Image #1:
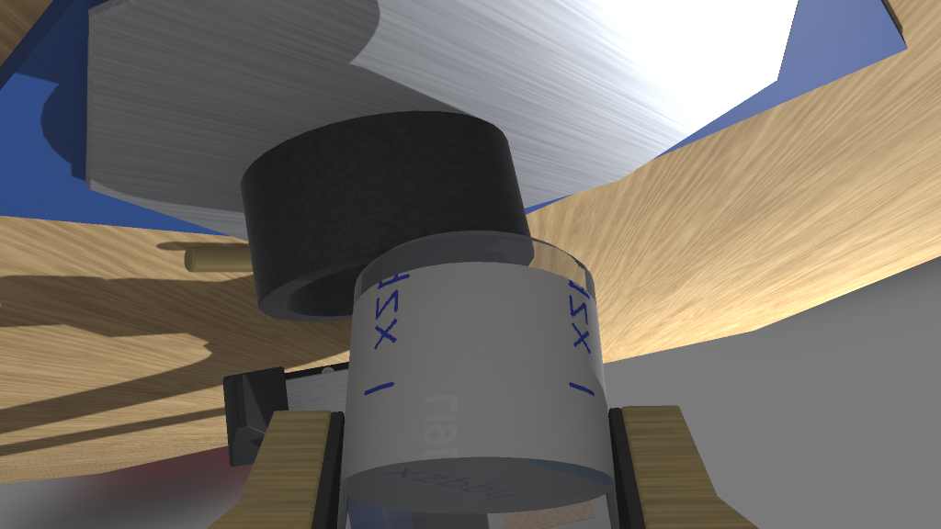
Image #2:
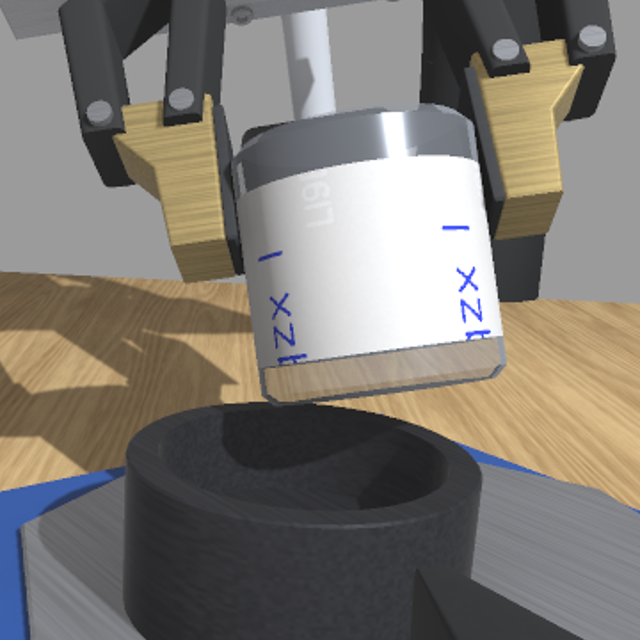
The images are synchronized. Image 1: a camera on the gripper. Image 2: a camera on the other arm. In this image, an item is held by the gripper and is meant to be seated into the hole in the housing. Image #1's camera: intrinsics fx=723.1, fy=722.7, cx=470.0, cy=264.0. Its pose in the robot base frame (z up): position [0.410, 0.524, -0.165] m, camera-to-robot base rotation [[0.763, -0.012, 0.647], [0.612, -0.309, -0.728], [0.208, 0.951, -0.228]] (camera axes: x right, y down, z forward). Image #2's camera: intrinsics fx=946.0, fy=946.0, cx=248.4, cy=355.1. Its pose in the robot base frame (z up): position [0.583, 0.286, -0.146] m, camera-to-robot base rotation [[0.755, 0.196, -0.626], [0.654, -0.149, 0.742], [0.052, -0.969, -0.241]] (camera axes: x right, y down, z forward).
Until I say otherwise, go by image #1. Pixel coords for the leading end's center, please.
(474, 285)

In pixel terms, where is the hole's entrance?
(400, 286)

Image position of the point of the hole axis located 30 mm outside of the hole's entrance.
(428, 430)

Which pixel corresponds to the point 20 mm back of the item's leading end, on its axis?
(476, 389)

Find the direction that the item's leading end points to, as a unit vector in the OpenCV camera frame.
[-0.01, -0.88, 0.48]

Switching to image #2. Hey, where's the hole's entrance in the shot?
(303, 452)

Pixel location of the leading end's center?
(383, 391)

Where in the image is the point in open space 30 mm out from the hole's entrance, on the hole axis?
(315, 270)

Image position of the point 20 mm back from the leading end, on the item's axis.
(368, 280)

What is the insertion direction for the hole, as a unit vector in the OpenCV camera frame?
[-0.05, 0.97, 0.24]

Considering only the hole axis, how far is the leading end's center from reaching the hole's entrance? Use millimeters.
6.5 mm

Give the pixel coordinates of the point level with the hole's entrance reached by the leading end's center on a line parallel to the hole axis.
(380, 425)

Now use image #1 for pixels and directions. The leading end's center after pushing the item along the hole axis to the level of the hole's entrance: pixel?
(467, 252)

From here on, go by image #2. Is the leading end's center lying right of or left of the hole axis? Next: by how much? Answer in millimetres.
12.8 mm right

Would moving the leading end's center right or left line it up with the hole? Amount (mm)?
12.8 mm left

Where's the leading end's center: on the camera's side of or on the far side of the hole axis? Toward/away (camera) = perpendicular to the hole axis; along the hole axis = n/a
far side

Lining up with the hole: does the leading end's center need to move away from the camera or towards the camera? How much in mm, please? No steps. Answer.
18.0 mm towards

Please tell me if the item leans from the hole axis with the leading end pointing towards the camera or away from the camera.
towards

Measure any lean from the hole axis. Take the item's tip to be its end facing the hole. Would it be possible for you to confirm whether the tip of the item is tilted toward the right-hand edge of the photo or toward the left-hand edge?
It is tilted toward the right-hand edge.

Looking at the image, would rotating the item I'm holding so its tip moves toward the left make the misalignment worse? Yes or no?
No

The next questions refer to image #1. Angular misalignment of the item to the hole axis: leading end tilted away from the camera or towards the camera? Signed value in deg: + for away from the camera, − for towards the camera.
15

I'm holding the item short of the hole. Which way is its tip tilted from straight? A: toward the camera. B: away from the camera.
B

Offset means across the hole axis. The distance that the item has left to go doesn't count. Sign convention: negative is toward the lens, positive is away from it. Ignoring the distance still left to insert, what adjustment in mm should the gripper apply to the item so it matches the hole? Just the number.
16.9
